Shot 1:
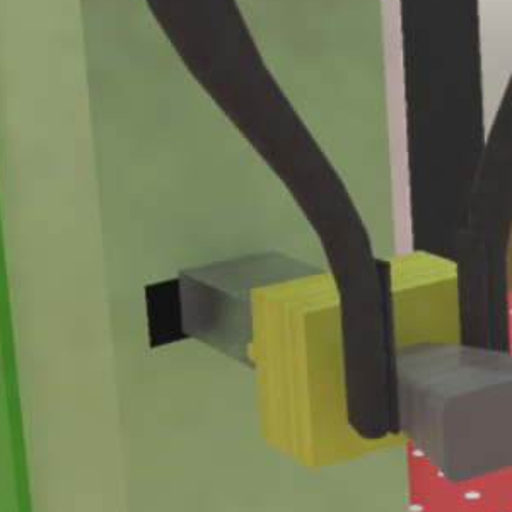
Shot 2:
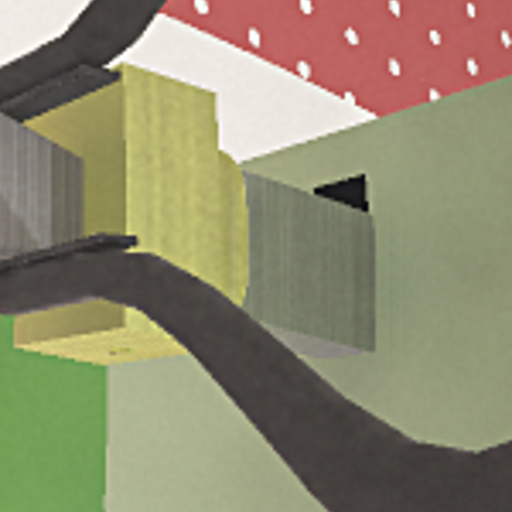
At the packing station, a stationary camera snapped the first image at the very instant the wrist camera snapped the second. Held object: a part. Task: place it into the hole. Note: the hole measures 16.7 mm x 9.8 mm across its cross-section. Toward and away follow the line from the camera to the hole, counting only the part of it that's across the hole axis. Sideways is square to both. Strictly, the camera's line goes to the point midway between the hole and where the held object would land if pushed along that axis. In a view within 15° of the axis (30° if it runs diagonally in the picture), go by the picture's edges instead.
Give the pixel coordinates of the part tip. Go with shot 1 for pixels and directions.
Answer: (225, 289)

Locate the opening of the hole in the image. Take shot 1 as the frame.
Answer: (195, 304)

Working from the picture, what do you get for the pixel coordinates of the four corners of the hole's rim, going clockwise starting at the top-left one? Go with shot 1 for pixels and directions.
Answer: (144, 285), (238, 262), (243, 323), (150, 348)

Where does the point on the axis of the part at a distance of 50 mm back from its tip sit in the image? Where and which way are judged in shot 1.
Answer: (412, 374)

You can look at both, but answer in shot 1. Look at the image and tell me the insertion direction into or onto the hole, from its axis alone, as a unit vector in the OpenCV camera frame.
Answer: [-0.57, -0.13, 0.81]

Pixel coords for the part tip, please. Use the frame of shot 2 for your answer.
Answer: (350, 288)

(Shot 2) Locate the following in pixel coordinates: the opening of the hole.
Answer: (343, 248)

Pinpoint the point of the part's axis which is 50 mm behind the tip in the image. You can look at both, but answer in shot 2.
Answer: (45, 203)

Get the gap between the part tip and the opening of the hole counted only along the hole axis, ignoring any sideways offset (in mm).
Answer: 1 mm

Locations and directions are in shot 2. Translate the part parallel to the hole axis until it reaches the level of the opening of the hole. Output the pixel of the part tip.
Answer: (353, 289)

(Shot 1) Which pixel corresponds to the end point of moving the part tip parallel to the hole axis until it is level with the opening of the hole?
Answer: (223, 288)

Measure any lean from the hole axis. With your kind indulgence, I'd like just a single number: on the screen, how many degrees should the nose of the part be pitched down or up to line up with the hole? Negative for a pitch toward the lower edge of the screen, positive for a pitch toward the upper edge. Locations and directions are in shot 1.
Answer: -2.2°

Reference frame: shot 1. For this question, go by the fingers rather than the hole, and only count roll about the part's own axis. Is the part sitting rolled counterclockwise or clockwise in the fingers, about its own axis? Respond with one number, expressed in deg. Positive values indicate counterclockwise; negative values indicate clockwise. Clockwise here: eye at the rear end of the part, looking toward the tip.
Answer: 0.0

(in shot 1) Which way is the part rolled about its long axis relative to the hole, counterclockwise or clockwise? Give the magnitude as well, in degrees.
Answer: Clockwise, 0.2 degrees

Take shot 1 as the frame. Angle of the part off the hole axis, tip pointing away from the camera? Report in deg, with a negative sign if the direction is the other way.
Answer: 3.0

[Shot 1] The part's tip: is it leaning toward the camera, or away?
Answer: away

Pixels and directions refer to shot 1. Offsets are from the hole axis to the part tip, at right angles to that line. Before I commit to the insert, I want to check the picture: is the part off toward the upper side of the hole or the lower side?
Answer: It's off toward the upper side in the picture.

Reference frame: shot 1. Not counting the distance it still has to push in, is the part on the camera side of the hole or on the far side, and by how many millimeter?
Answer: On the far side, 4 mm.

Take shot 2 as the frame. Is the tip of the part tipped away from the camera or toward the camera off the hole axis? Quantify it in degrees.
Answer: Toward, 1.3 degrees
